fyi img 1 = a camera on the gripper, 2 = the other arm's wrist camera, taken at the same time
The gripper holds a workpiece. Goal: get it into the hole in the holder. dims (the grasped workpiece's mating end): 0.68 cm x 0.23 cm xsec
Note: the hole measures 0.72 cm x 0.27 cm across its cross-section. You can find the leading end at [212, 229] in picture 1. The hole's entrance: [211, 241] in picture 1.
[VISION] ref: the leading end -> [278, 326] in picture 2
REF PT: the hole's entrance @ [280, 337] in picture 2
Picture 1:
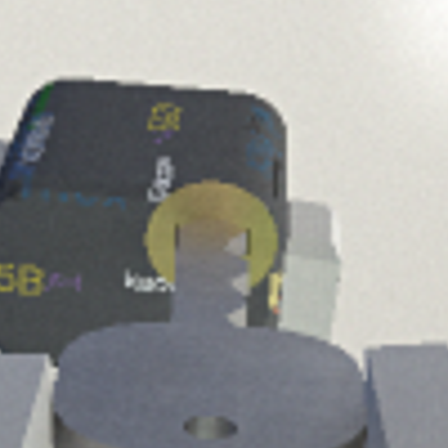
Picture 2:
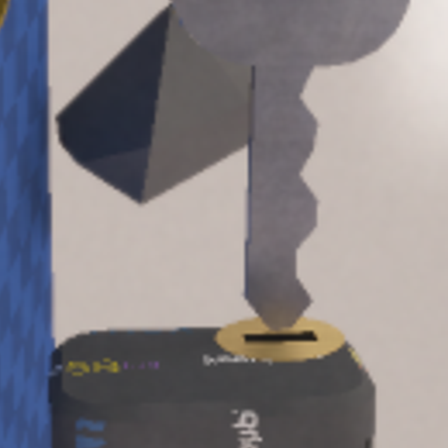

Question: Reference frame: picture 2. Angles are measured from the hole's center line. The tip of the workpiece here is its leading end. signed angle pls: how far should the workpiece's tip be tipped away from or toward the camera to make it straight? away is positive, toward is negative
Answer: +3°
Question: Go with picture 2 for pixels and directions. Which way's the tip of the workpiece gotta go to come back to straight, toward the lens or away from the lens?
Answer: Away
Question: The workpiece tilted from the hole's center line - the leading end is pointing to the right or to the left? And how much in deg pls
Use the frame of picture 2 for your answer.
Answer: left, 2 deg
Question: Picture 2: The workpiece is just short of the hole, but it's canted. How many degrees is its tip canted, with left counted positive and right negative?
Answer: +2°
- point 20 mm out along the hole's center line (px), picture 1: [201, 331]
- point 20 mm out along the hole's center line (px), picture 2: [282, 144]
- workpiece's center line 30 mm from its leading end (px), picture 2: [288, 32]
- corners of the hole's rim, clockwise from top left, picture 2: [242, 334], [314, 331], [318, 340], [245, 344]
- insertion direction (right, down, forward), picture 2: [0.00, 1.00, 0.03]
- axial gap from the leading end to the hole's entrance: 0.06 cm
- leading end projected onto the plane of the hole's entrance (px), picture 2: [278, 332]
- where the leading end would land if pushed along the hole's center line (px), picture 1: [212, 226]
